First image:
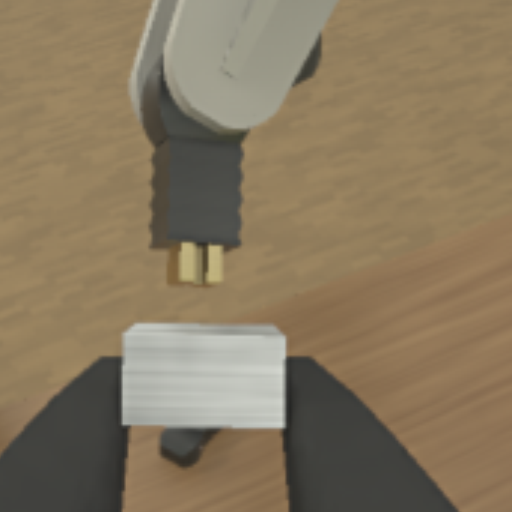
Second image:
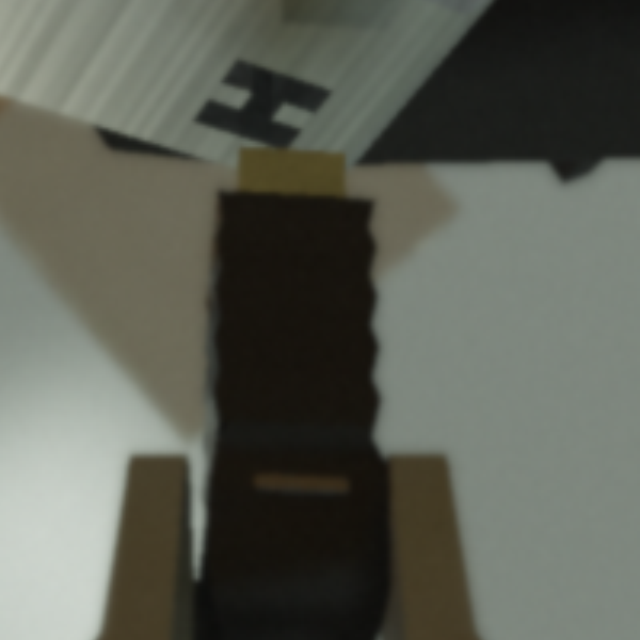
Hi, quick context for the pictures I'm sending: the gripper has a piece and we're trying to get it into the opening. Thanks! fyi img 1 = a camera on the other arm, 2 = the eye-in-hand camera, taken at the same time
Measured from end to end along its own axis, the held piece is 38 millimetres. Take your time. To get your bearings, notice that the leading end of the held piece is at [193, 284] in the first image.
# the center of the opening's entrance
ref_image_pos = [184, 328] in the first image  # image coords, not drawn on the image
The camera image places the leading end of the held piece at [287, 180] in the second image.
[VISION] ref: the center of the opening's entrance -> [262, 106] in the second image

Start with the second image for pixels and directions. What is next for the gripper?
Roll the piece 21.4° clockwise, as seen from its back end. Move the piece 2 mm to the left and 1 mm away from the viewer. Then slide it straight in.
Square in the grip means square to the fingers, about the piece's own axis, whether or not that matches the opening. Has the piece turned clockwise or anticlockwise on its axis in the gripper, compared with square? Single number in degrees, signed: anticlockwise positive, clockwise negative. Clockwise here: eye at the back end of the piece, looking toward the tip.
-5.3
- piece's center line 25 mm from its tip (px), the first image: [197, 135]
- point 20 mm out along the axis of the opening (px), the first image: [187, 208]
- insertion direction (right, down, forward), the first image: [-0.02, 1.00, -0.09]
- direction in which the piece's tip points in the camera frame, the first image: [-0.02, 1.00, -0.09]
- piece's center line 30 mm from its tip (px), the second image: [287, 577]
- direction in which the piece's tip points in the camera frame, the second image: [0.00, -0.83, 0.55]
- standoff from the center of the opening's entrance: 7 mm
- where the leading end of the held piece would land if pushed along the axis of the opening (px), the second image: [287, 99]
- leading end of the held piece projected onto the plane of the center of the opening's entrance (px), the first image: [192, 328]
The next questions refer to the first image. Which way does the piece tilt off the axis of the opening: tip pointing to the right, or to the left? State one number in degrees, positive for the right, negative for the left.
0.0
